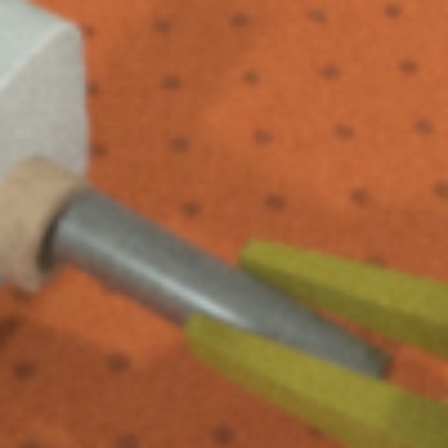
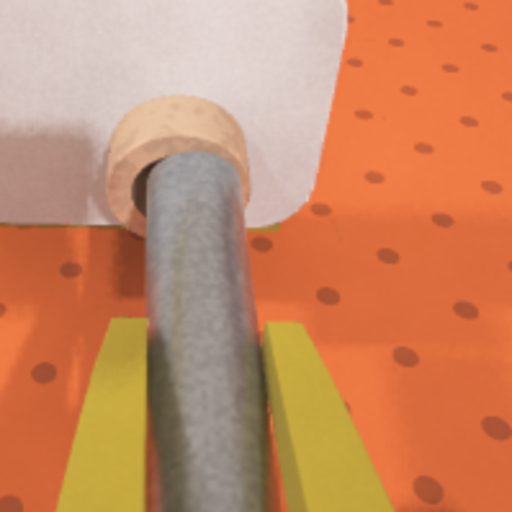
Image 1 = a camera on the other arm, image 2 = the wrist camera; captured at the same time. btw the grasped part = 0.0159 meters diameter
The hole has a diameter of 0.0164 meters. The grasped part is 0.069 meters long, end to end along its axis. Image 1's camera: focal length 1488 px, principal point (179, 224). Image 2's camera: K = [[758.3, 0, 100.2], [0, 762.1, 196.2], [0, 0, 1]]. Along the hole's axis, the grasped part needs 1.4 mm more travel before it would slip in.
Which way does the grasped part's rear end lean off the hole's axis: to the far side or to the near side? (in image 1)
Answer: Far side

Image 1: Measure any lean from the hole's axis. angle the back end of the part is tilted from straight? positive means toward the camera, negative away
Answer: -3°

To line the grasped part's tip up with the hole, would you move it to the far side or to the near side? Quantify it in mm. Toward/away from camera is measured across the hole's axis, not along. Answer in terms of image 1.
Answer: Far side, 1.8 mm

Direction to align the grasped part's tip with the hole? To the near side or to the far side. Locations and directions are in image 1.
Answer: Far side

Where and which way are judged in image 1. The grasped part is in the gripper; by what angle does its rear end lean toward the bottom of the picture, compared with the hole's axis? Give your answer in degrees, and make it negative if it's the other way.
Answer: +1

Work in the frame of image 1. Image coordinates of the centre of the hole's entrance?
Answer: (60, 236)

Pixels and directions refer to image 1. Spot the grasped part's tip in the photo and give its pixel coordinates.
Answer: (72, 220)

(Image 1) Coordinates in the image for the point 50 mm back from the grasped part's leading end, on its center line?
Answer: (289, 343)

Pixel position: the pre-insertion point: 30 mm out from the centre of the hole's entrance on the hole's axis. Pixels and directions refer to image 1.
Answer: (186, 304)

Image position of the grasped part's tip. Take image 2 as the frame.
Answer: (192, 182)

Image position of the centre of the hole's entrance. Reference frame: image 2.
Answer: (178, 192)

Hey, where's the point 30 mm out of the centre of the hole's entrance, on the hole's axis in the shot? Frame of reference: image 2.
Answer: (182, 327)

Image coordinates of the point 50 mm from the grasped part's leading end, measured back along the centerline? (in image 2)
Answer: (209, 462)

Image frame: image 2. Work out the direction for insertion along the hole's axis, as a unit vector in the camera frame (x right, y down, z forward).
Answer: [0.06, -0.65, 0.76]

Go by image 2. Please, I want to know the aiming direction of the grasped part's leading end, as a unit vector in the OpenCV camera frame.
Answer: [0.05, -0.70, 0.72]

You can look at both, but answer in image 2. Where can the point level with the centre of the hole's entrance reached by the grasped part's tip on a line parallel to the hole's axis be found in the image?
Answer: (192, 177)

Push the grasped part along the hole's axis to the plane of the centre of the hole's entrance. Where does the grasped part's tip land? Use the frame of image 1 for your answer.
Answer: (66, 217)
